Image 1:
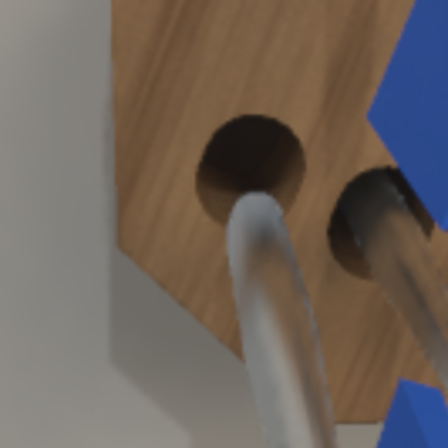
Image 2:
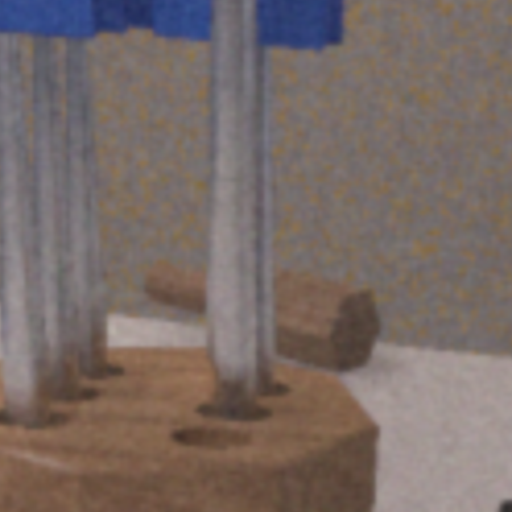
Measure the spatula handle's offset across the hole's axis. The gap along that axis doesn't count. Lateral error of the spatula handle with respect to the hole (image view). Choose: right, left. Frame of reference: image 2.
Right
